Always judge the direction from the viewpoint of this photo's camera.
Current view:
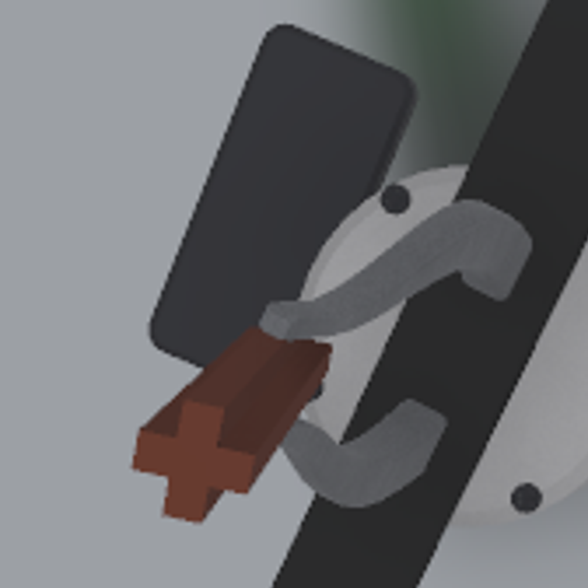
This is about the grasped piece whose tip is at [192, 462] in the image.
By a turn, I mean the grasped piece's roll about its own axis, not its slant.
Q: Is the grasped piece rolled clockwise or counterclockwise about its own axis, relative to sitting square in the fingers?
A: counterclockwise
